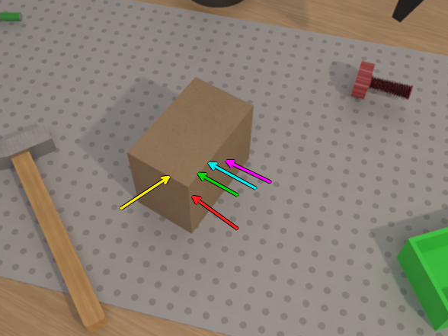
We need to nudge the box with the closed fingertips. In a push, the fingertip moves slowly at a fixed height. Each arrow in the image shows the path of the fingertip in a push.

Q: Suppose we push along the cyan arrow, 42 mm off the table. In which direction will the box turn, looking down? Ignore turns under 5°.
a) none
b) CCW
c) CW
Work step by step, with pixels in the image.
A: The push goes from [255, 188] to [209, 163].
In the image, it goes mostly left.
The center of mass is at [193, 155].
The push's line passes through the center of mass.
Pushing left, through the center of mass, slides it with almost no turn.
Answer: a
